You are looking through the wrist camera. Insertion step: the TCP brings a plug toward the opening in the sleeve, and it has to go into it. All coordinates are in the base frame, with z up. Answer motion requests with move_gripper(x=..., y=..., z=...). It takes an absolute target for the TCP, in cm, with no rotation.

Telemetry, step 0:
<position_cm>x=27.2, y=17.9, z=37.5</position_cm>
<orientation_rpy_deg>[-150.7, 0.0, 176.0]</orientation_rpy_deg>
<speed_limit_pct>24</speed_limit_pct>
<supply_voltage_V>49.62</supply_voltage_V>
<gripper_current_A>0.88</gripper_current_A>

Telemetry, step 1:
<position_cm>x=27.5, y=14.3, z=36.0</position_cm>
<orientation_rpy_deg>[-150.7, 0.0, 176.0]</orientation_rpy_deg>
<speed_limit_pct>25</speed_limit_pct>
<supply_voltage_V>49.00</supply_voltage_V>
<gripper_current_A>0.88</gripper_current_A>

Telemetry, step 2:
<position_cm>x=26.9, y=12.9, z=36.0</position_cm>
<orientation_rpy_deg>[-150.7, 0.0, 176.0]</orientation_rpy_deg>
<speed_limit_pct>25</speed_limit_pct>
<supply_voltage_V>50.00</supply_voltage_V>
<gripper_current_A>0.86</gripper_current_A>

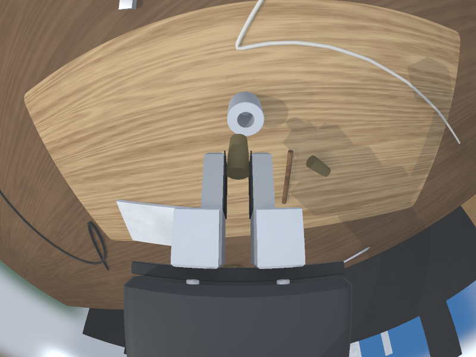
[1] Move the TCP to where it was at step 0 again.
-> move_gripper(x=27.2, y=17.9, z=37.5)

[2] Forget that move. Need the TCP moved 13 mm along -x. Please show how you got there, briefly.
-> Now at x=26.9, y=12.9, z=36.0
Move by x=-1.3, y=0.0, z=0.0
x: 26.9 - 1.3 = 25.6
y: 12.9 + 0.0 = 12.9
z: 36.0 + 0.0 = 36.0
Answer: move_gripper(x=25.6, y=12.9, z=36.0)
